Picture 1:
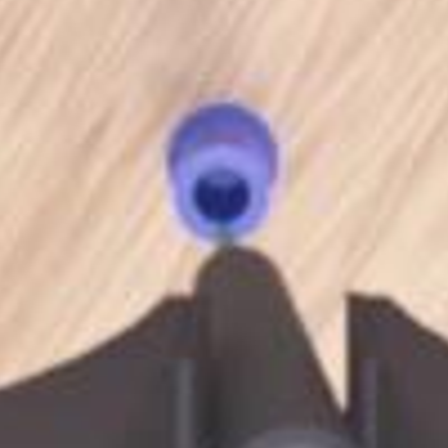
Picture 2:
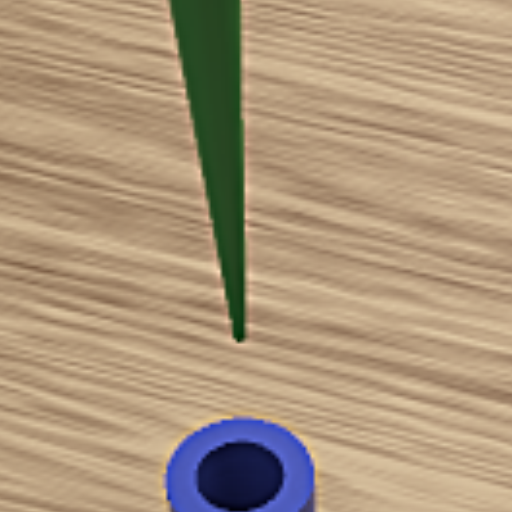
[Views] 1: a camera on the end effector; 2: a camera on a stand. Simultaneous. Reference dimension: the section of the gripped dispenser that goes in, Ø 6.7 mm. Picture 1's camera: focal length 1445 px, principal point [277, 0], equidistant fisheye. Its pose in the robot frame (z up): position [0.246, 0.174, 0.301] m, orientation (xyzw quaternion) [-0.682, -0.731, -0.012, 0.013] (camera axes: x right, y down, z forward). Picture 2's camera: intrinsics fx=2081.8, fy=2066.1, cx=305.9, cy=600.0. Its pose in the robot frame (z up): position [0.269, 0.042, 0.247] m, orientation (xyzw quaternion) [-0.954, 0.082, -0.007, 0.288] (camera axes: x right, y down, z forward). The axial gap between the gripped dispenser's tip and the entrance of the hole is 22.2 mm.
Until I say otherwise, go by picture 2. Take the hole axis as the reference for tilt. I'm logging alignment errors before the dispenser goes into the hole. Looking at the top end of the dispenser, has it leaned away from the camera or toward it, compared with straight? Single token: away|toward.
away

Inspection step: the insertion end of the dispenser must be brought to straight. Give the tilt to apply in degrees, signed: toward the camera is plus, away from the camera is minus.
-3°

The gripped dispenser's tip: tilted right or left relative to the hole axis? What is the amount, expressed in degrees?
0°
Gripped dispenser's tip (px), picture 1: [221, 225]
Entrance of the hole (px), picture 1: [221, 195]
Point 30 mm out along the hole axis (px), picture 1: [220, 224]
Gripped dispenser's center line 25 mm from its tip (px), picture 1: [229, 255]
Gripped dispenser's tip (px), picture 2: [240, 337]
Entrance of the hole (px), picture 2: [239, 476]
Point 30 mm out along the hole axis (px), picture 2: [220, 286]
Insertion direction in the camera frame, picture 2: [0.03, 0.55, 0.83]
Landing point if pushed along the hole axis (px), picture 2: [252, 473]
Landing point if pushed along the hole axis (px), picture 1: [221, 204]

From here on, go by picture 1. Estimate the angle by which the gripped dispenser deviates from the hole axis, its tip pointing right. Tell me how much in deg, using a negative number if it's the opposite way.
-3

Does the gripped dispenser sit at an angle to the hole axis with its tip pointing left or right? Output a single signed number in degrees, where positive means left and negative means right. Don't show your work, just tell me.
+3

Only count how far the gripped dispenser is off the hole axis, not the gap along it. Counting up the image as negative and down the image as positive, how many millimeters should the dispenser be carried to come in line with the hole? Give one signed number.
-1.4 mm

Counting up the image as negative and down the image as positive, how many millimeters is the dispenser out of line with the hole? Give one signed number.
+1.4 mm
